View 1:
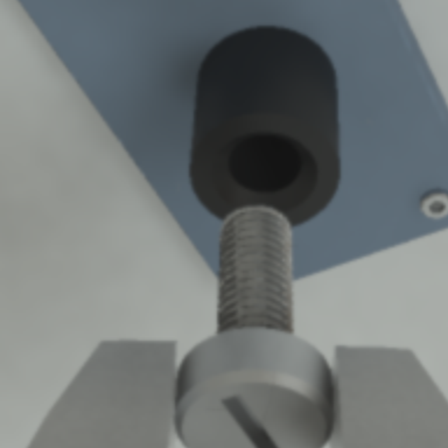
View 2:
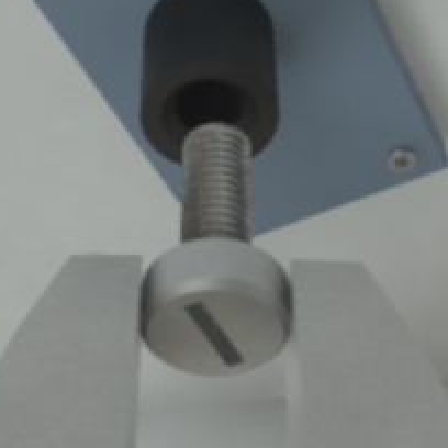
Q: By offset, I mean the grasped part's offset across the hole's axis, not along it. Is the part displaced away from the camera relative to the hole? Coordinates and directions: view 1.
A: Yes
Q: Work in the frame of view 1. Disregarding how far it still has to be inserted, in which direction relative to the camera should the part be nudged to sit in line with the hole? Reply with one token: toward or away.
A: toward
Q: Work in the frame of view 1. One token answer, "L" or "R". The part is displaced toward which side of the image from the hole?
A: L
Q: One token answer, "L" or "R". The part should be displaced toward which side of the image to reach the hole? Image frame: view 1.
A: R
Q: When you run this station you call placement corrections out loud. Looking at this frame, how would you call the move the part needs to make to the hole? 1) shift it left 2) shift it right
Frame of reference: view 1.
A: 2
